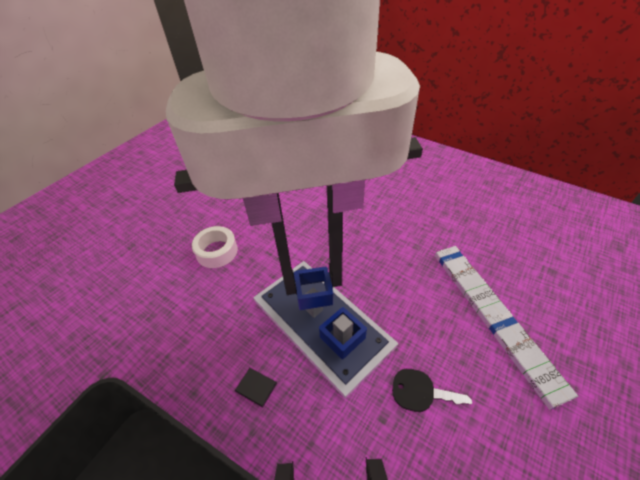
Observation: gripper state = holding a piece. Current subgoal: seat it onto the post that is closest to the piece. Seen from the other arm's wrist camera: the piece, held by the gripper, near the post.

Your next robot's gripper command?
Twist the piece 32° counterclockwise, as seen from its top. Then slide it straight on.
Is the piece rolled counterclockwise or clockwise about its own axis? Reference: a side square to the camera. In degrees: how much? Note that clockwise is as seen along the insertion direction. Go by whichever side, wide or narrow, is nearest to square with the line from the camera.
counterclockwise, 7°
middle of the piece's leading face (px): (313,293)
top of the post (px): (312,294)
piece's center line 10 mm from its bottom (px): (313,285)
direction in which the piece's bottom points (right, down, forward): [0.01, 0.68, 0.73]
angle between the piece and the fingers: 3°
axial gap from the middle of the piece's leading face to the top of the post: 1 mm
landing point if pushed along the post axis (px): (313,294)
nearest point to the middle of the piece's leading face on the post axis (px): (312,294)
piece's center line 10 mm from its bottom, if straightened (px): (313,286)
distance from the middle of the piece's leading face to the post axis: 1 mm
